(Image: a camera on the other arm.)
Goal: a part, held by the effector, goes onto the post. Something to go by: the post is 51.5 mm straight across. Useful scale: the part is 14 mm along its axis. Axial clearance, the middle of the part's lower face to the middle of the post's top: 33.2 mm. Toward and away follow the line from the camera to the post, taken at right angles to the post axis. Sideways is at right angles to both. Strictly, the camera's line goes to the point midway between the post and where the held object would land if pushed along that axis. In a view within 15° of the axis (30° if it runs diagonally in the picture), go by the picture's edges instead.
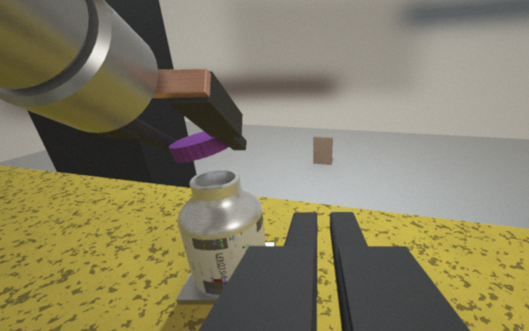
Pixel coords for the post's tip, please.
(215, 178)
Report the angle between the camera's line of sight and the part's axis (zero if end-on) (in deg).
77.6
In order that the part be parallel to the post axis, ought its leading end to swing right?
no
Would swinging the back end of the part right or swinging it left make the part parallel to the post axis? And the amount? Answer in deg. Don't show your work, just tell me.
11.5° right
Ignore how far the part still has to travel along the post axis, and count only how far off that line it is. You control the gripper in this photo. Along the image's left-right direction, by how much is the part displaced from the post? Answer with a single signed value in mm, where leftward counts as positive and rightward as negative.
+4.5 mm
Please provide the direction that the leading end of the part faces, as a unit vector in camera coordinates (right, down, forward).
[0.22, 0.87, 0.44]
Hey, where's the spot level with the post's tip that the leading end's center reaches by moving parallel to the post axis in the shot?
(211, 180)
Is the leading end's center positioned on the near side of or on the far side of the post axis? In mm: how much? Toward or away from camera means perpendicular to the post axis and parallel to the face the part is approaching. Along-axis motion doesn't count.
Hard to tell from this view: probably between 13.0 mm to the near side and 1.0 mm to the near side. I'd look again from closer, or from another side.
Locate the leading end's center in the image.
(205, 150)
